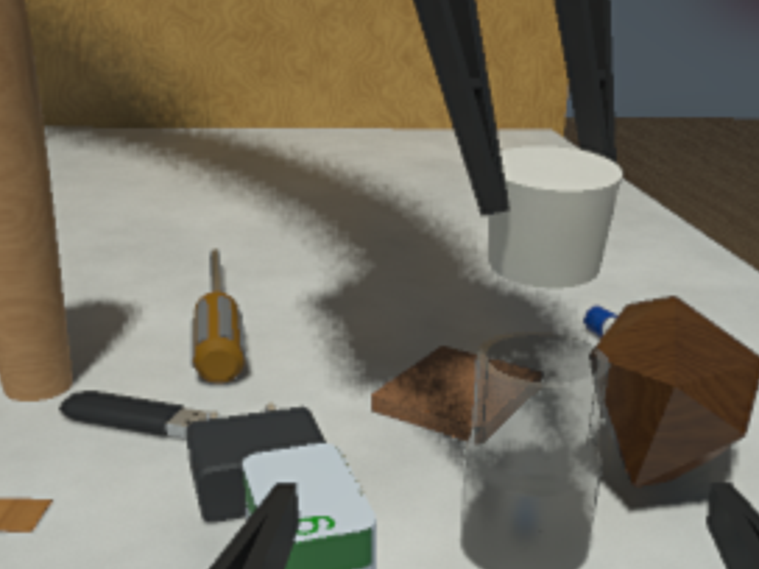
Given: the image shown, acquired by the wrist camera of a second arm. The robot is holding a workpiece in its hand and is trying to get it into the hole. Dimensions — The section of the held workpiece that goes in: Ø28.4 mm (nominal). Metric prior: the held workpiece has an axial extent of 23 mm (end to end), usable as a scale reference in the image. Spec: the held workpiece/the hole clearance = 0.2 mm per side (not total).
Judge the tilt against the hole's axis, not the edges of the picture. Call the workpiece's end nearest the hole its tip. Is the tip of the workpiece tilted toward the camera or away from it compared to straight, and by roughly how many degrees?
Away from the camera, 5°
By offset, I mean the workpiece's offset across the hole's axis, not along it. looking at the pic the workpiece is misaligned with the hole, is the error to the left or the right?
to the left
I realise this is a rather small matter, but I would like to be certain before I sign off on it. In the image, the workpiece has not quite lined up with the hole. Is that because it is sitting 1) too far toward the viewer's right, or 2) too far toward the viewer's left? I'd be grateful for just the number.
2
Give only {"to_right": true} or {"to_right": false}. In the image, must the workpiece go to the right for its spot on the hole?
{"to_right": true}
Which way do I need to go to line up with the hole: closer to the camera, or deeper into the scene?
Deeper into the scene.
